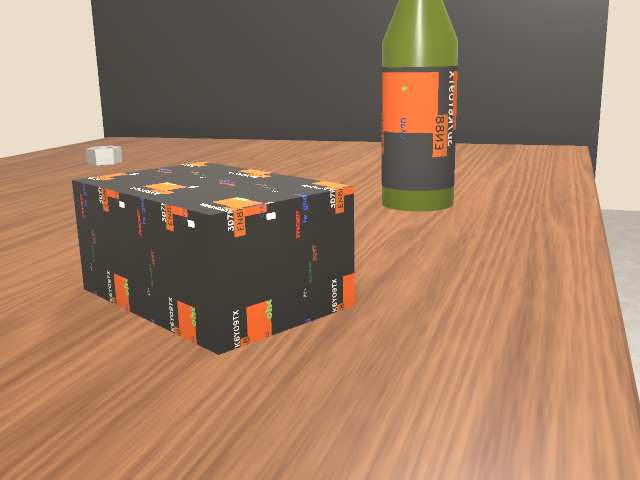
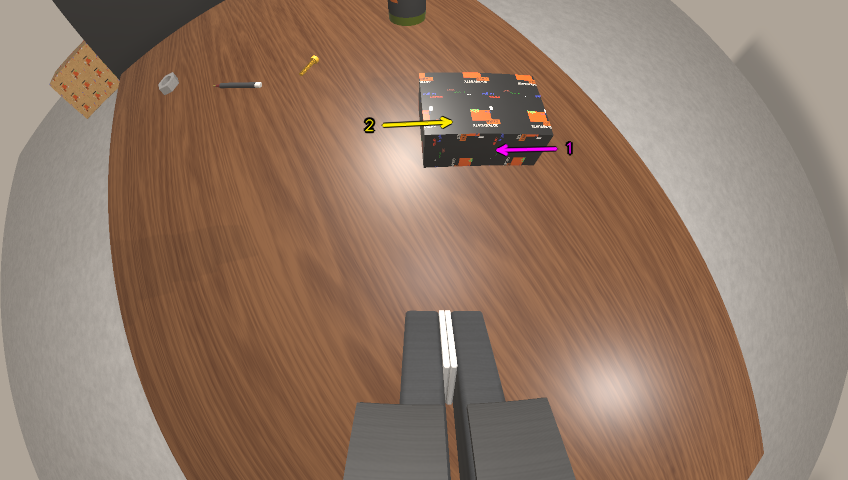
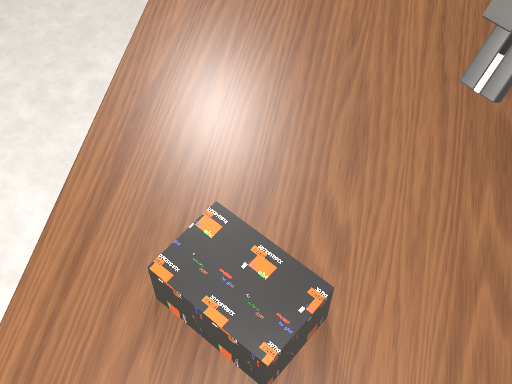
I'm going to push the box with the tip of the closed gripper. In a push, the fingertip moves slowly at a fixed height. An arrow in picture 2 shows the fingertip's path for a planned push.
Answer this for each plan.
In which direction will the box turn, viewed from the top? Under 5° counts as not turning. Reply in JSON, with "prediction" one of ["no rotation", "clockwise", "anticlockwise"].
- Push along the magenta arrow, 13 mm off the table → {"prediction": "clockwise"}
